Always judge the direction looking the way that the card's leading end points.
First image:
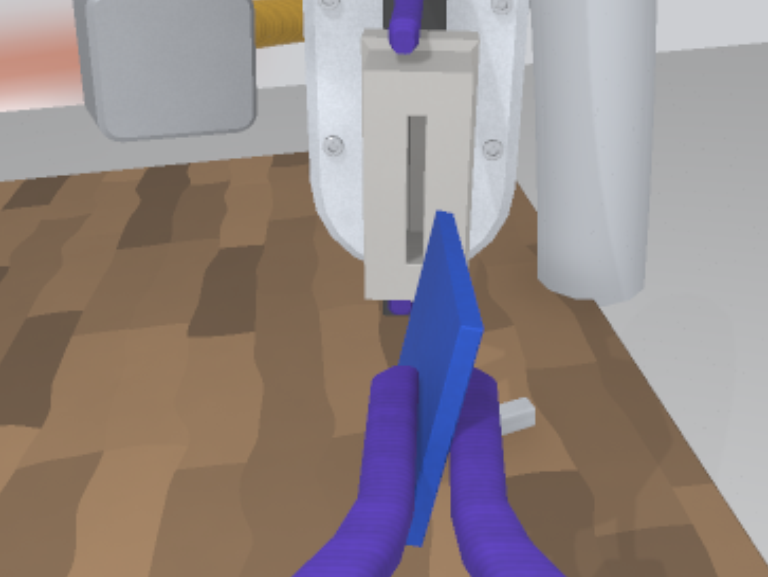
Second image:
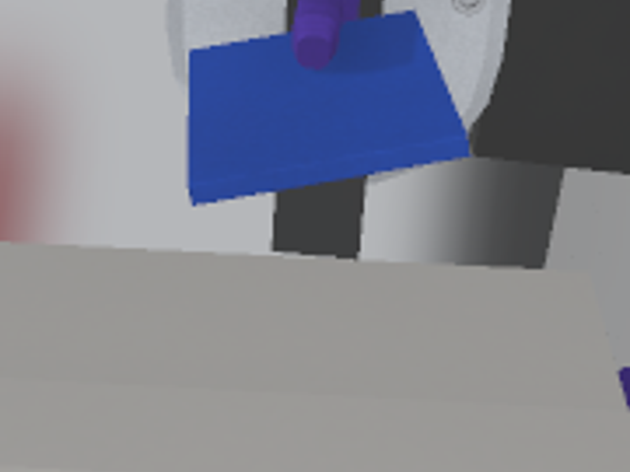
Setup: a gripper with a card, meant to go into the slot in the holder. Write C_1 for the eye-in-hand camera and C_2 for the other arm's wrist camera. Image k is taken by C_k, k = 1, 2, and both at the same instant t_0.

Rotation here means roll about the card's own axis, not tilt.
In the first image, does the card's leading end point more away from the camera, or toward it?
away
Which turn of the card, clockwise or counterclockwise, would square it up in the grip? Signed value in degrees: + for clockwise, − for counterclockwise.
-12.6
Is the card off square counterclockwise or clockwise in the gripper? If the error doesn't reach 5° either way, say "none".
clockwise
